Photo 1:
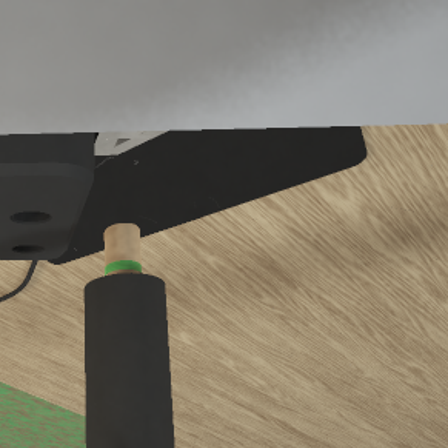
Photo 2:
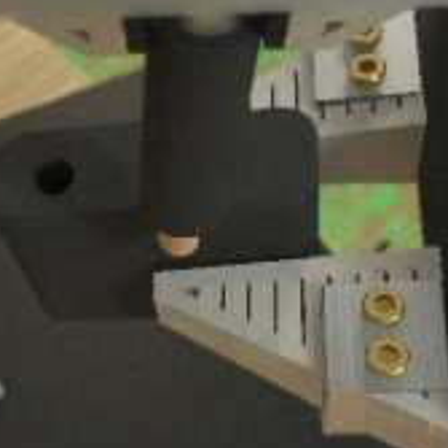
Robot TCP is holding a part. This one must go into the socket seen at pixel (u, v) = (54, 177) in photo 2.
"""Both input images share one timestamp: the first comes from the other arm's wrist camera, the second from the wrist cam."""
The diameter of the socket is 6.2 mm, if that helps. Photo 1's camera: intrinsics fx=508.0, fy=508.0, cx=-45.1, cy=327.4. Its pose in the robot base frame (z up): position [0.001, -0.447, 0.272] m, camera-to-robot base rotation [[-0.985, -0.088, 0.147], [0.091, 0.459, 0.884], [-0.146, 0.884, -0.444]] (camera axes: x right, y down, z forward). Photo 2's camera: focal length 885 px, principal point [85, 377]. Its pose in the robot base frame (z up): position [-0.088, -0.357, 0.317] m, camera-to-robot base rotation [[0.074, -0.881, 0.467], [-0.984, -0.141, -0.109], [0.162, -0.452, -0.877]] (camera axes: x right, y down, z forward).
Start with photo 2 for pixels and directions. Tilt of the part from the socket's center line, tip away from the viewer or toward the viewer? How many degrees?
away, 4°

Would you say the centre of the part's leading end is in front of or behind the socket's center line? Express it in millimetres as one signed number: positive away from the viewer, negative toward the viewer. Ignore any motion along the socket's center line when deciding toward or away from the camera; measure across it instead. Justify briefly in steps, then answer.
Photo 2: tip at [178, 240], socket at [54, 177]
Photo 1: tip at [121, 230], socket at [28, 249]
Let g be the gap along the axis, d the offset away from photo 2's camera, and s the offset to the right in photo 2
s ≈ 14.3 mm
In photo 2 it looks -14.9 mm out along the axis: 0.65 g + 0.76 d - 0.06 s = -14.9
In photo 1 it looks -3.0 mm out along the axis: 0.97 g + 0.08 d - 0.23 s = -3.0
Solving: g = 2.0 mm, d = -20.2 mm
Answer: -20.2
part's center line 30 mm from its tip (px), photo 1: [128, 421]
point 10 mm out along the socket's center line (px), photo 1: [27, 298]
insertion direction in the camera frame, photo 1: [0.04, -1.00, 0.08]
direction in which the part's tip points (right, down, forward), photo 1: [0.06, -0.96, 0.28]
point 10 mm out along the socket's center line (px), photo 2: [36, 135]
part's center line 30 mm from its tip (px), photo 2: [196, 90]
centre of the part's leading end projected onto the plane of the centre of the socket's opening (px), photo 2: [180, 248]
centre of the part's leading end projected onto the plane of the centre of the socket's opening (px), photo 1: [121, 219]

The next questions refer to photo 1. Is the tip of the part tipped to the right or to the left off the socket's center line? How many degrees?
left, 1°

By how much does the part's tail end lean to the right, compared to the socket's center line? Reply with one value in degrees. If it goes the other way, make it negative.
1

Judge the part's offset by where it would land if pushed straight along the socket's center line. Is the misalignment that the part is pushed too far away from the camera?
No

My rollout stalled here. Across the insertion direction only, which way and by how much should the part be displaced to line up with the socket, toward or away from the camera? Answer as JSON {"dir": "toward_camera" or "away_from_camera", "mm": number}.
{"dir": "away_from_camera", "mm": 18.8}
